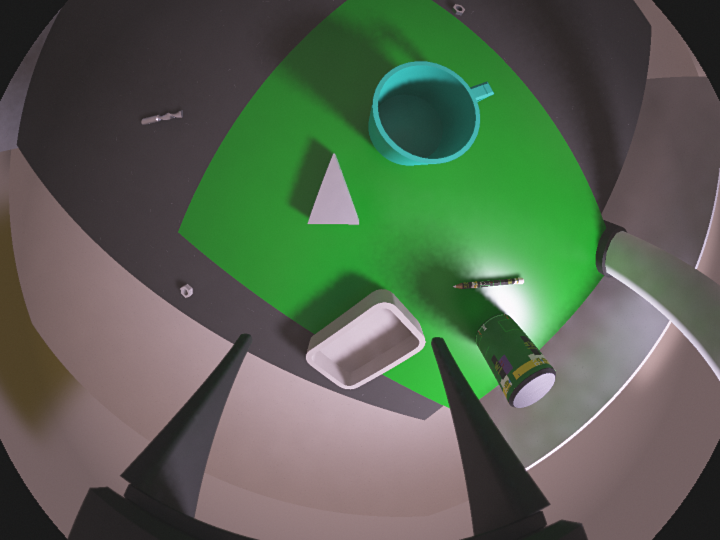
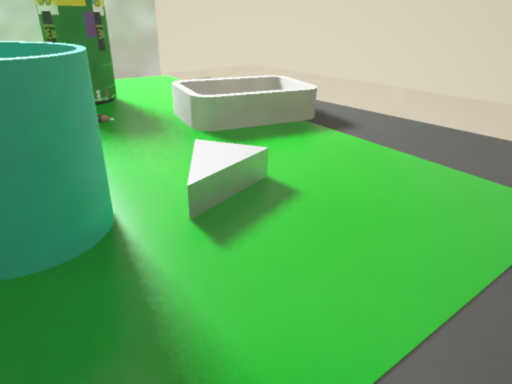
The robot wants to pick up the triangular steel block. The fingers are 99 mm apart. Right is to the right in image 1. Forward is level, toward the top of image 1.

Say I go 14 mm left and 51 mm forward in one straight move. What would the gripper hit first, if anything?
Nothing
